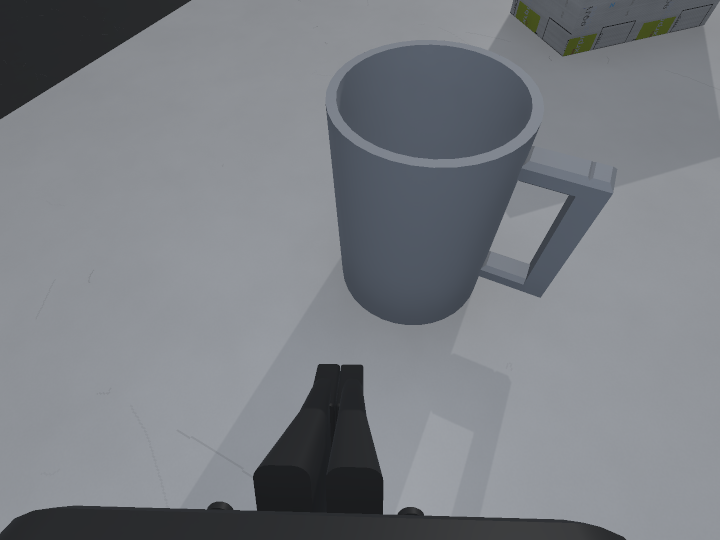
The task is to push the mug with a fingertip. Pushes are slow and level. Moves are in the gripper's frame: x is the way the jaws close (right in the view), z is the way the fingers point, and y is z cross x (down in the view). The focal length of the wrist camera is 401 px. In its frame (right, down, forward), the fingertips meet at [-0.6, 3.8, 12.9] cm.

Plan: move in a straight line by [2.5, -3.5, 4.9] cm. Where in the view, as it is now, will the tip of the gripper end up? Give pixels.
[409, 240]

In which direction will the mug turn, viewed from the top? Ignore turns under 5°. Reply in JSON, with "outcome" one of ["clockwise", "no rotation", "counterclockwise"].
{"outcome": "no rotation"}
